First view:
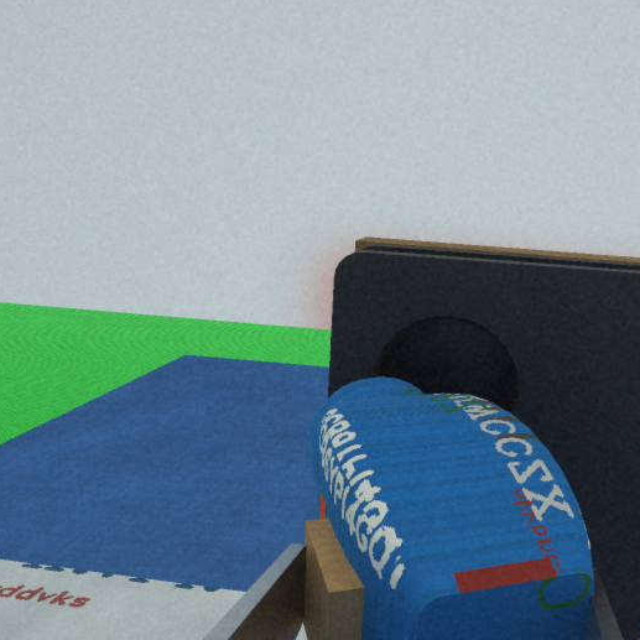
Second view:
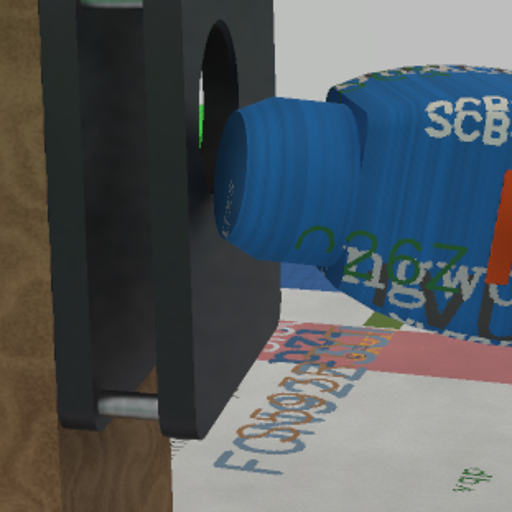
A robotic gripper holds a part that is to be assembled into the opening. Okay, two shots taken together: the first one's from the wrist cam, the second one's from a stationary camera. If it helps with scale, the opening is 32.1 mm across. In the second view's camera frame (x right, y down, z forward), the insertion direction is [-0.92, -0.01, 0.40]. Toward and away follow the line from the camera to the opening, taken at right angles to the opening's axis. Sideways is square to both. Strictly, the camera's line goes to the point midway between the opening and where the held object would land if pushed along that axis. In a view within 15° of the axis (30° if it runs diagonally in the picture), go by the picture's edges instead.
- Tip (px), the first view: [365, 425]
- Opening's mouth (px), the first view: [445, 389]
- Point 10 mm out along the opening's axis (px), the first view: [441, 400]
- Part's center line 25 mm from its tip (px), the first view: [396, 482]
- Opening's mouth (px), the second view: [219, 109]
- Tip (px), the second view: [229, 174]
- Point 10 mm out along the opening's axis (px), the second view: [273, 110]
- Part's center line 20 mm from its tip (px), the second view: [339, 185]
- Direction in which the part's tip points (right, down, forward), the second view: [-0.99, -0.11, -0.04]
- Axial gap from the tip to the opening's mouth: 5 mm
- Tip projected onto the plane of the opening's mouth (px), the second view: [200, 173]
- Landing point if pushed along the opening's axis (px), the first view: [369, 418]
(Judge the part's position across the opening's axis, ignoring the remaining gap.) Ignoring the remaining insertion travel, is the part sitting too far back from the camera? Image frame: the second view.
No.
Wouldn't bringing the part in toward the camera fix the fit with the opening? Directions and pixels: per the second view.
No
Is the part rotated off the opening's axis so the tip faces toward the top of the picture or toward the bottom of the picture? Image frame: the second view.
Up
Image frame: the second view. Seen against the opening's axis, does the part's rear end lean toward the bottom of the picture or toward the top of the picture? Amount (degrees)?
5° down
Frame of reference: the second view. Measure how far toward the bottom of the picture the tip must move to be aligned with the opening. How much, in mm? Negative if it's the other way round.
-12
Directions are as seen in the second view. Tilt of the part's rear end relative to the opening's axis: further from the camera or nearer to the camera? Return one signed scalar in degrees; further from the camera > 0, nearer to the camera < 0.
26
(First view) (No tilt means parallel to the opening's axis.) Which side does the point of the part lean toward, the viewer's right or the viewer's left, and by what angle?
The viewer's left, 27°
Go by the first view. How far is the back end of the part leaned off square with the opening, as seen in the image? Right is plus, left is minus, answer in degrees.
27°
